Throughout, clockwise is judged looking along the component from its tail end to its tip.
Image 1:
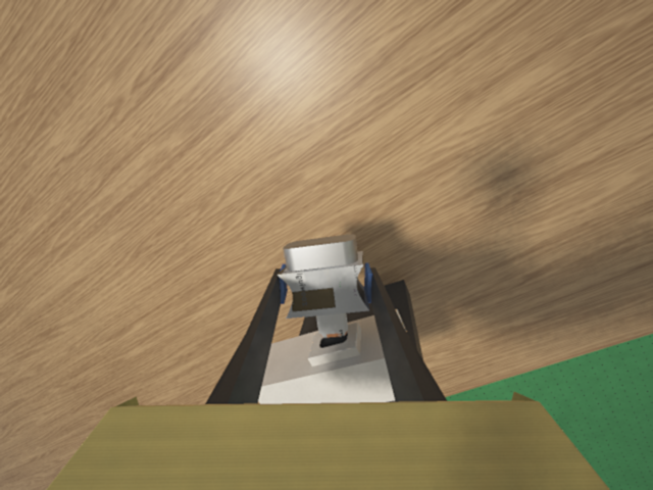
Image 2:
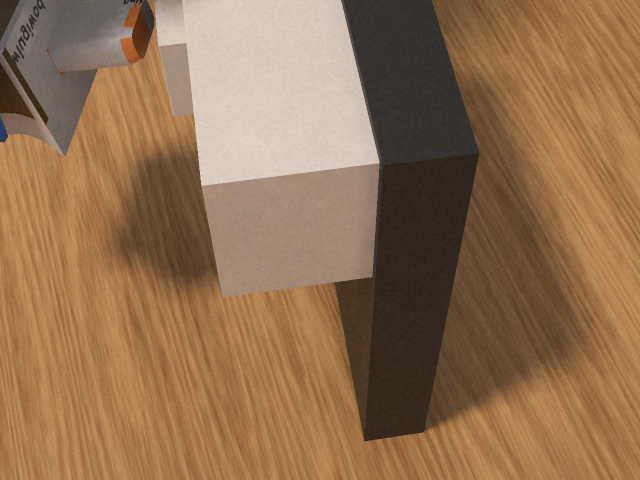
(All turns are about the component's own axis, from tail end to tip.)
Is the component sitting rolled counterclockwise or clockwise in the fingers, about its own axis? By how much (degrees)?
clockwise, 6°
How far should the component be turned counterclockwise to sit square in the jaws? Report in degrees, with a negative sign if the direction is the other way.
6
